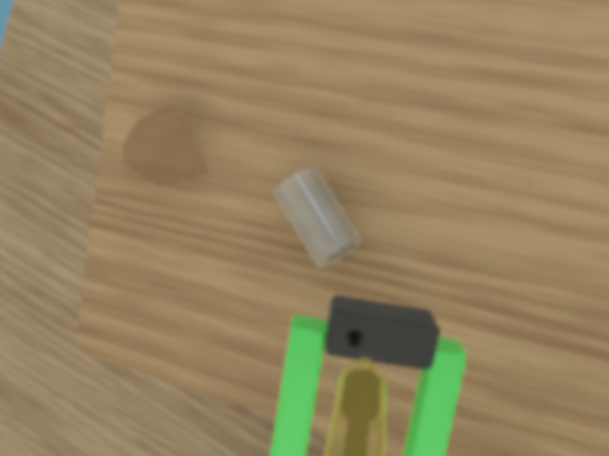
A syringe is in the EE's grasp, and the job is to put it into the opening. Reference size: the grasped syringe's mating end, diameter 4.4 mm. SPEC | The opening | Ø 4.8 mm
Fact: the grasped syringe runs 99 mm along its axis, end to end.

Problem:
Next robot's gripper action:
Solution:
Swing the syringe's rear end 5° right, pivoting on its tip. Shift the syringe 1.6 mm left and 1.9 mm away from the camera. Then guide it straight in.
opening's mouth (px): (354, 338)
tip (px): (365, 364)
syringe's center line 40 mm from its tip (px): (355, 445)
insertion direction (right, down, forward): [-0.06, -0.24, 0.97]
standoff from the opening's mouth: 25.7 mm
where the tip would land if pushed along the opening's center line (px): (359, 330)
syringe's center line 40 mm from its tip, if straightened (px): (377, 442)
